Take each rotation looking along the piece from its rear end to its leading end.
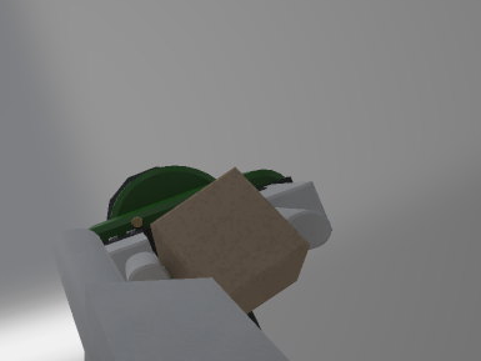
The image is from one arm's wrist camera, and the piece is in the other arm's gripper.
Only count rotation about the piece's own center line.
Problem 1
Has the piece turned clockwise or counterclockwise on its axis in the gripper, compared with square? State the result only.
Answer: clockwise
